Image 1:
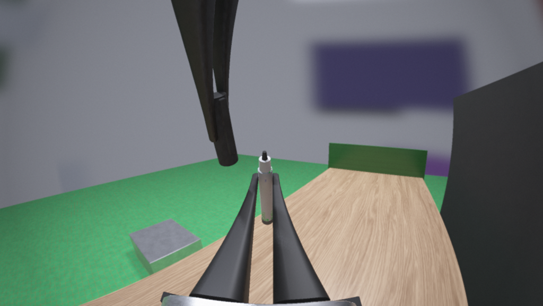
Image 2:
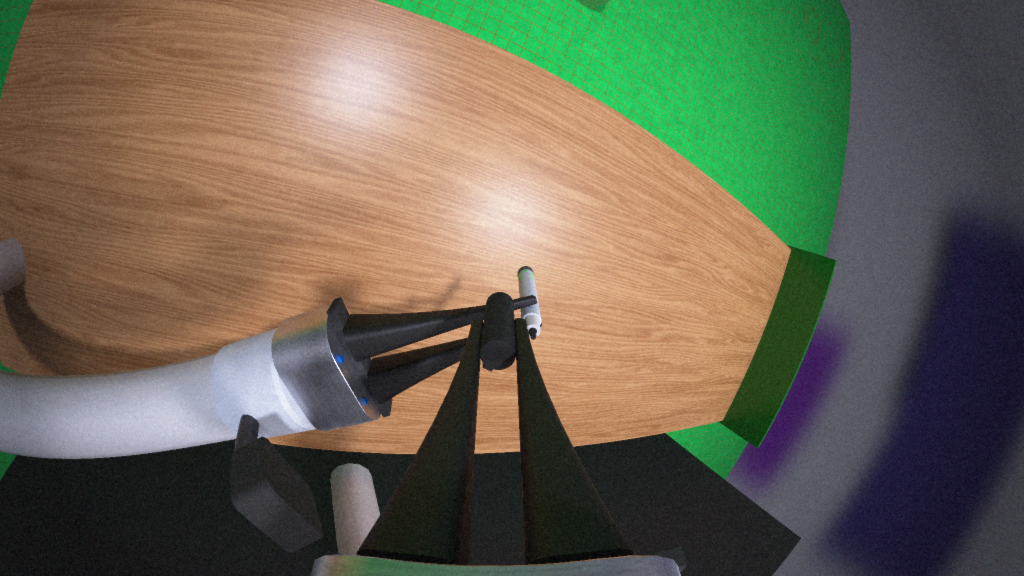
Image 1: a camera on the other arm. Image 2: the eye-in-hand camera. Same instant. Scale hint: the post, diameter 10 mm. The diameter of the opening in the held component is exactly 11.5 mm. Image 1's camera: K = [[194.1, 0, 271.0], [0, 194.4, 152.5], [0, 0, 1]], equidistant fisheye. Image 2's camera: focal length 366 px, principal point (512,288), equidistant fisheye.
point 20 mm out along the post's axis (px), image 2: (536,358)
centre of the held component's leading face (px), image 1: (228,160)
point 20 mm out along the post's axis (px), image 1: (263,128)
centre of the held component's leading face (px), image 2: (499,304)
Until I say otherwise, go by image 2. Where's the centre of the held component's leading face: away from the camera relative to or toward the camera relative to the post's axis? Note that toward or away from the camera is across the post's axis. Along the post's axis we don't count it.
toward
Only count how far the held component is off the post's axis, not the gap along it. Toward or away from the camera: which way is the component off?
Toward the camera
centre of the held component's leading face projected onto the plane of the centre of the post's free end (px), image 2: (499,303)
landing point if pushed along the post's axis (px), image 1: (228,162)
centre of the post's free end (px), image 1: (264,151)
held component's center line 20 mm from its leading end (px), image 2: (499,321)
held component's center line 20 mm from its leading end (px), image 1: (223,136)
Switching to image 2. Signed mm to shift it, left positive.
-17.3 mm
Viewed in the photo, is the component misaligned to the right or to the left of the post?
Left
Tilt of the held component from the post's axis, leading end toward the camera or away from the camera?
away
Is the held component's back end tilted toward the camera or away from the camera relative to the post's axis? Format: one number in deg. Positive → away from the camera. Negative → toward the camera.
-4
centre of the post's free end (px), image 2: (533,337)
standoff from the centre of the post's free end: 1.3 mm
